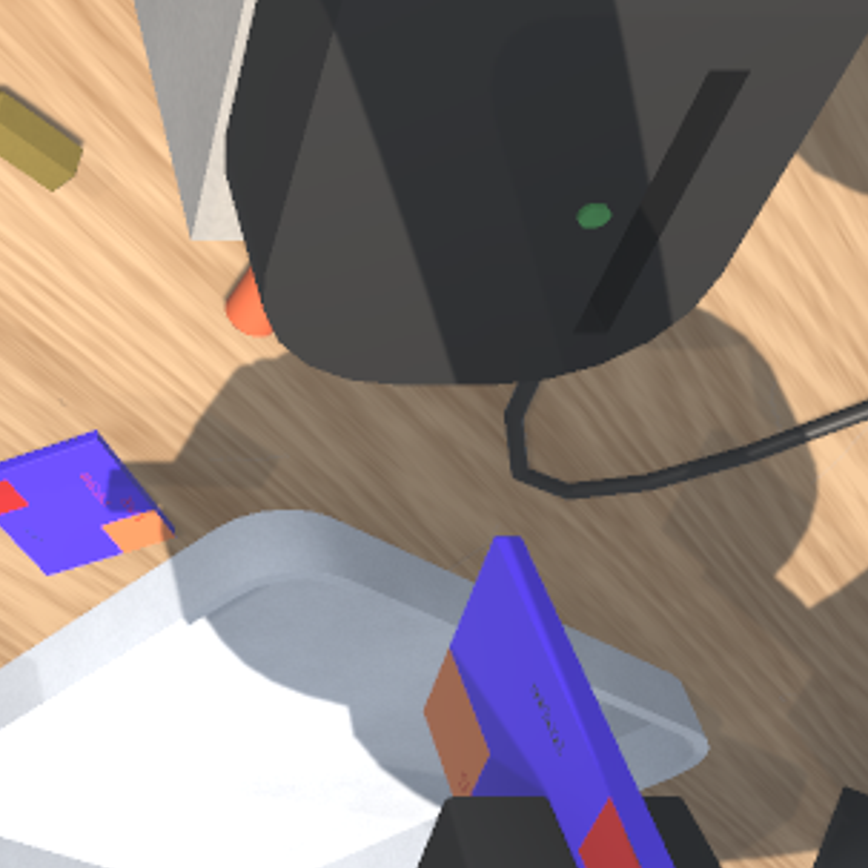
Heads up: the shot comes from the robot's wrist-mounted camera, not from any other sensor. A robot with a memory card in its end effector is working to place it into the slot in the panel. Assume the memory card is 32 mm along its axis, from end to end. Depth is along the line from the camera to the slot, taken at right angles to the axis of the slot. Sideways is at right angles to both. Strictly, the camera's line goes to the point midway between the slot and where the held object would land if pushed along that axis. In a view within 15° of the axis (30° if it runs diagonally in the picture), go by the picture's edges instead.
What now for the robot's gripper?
Swing the memory card's tail end 3 degrees left and 5 degrees away from the camera, pivoting on its leading end. Move the memory card 23.4 mm right and 35.9 mm towards the camera. Then guide it straight in.
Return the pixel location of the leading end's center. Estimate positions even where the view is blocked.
(468, 626)
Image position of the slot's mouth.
(653, 213)
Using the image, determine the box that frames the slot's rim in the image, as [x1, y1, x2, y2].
[572, 70, 751, 333]
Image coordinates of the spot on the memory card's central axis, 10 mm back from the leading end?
(512, 738)
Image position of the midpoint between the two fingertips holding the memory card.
(542, 844)
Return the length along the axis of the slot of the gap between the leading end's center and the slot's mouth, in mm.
6.0
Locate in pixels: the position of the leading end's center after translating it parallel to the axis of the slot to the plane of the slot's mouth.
(446, 562)
